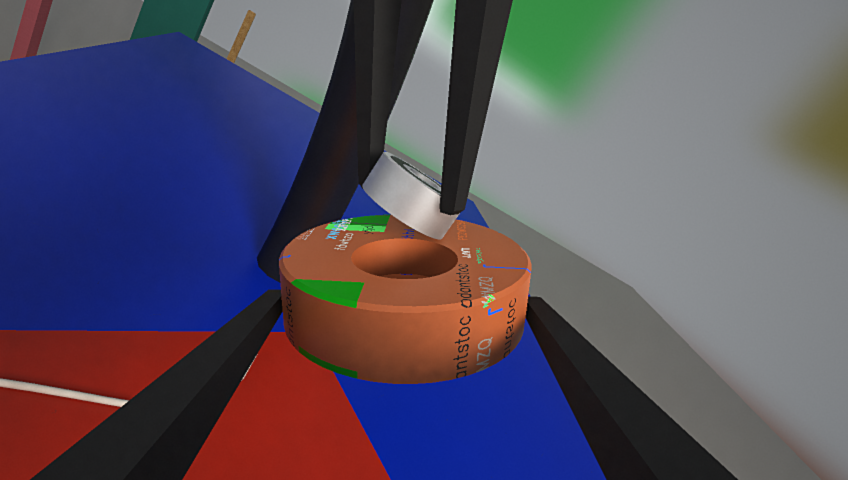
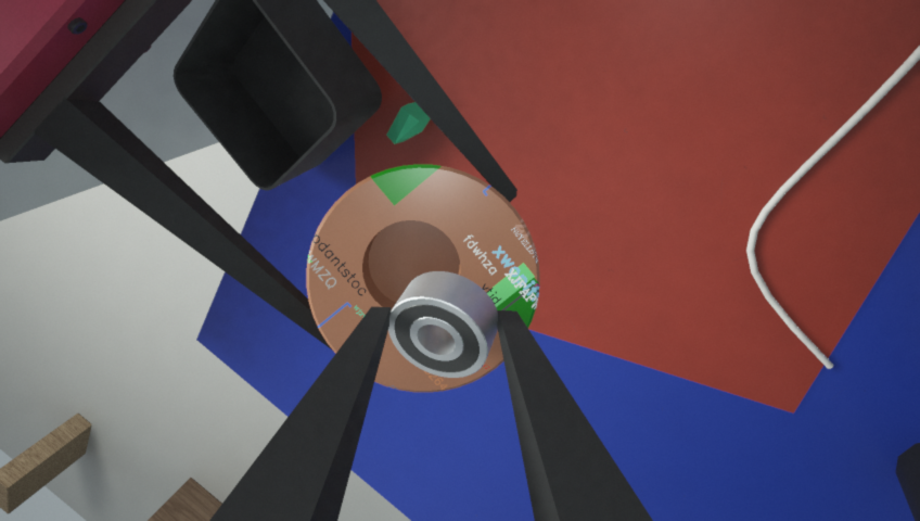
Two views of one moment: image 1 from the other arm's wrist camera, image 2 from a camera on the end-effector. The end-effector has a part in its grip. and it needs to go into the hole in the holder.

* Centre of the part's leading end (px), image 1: (403, 211)
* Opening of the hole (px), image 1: (404, 256)
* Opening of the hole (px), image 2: (411, 269)
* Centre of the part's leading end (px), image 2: (450, 312)
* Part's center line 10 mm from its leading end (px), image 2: (439, 333)
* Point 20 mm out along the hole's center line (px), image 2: (406, 282)
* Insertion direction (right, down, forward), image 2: [-0.02, -0.17, 0.98]
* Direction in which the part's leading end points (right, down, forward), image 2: [0.32, -0.56, 0.77]
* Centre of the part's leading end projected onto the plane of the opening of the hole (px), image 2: (450, 304)
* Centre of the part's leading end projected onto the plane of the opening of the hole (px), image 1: (402, 236)
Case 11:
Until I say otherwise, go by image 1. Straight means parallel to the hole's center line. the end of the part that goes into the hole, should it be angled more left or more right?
right
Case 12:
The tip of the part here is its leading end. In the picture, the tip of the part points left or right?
left
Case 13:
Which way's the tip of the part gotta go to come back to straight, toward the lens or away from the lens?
Away
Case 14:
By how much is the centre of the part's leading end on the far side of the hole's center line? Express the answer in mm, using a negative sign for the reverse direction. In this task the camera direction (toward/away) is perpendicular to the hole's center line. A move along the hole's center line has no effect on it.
17.6
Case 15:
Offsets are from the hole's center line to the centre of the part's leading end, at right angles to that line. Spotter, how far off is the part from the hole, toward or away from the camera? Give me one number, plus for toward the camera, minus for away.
-17.6 mm
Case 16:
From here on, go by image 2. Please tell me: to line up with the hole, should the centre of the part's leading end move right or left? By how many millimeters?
12.8 mm left
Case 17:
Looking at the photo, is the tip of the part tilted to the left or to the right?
To the right.
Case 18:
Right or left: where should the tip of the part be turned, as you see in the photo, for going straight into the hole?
left
